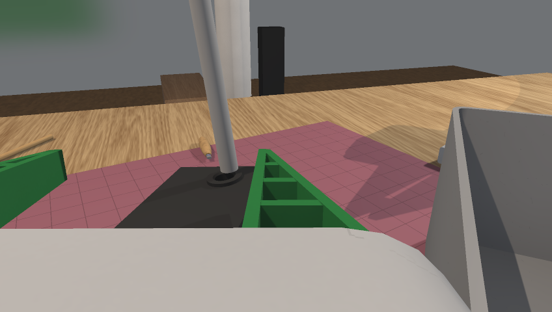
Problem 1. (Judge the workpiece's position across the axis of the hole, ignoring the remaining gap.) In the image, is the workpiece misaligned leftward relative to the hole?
No

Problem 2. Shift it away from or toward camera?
Toward

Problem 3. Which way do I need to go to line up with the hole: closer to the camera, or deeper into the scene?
Closer to the camera.

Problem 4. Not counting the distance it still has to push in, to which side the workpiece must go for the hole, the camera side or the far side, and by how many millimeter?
To the camera side, 2.7 mm.
